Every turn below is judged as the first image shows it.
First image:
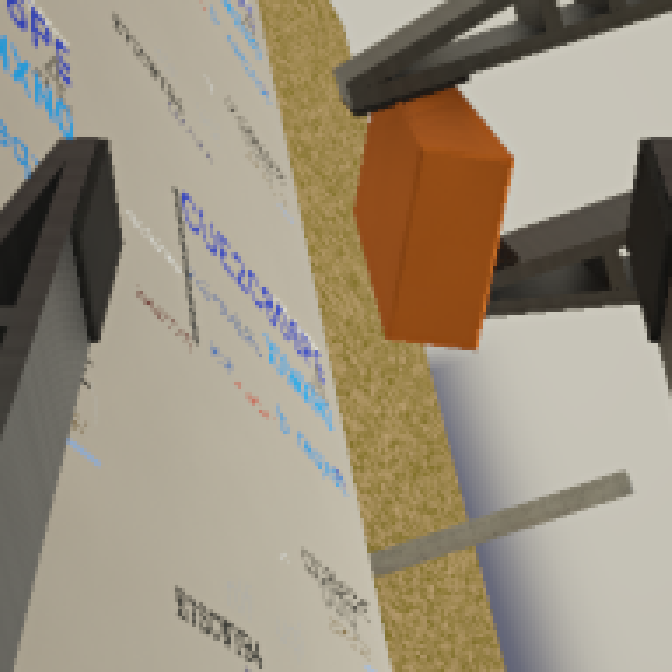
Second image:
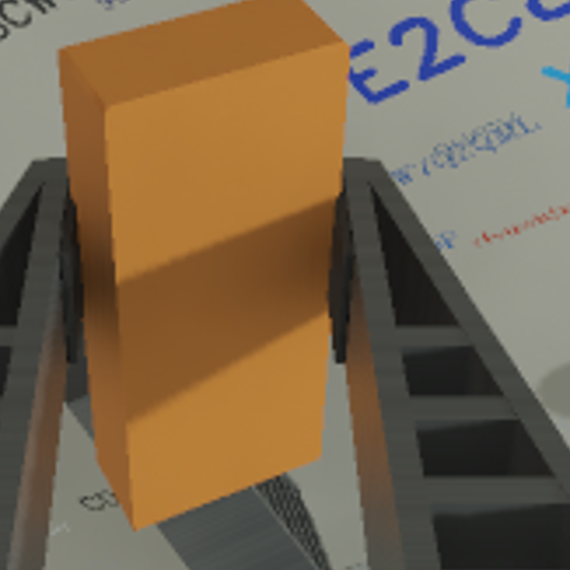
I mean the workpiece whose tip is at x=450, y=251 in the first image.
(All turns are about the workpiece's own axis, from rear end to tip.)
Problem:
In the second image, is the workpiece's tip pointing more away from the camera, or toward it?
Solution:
Away

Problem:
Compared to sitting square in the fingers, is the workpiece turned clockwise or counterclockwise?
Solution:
Clockwise

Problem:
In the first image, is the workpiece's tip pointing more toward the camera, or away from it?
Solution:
Toward
